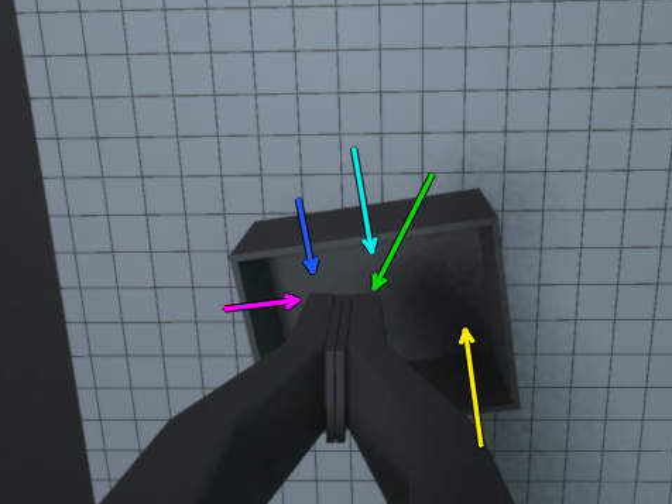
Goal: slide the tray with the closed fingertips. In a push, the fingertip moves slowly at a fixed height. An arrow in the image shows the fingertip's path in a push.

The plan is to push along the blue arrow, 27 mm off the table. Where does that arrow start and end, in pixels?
From (298, 200) to (312, 271)

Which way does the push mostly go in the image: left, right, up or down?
down

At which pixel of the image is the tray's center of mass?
(379, 303)

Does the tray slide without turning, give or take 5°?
No
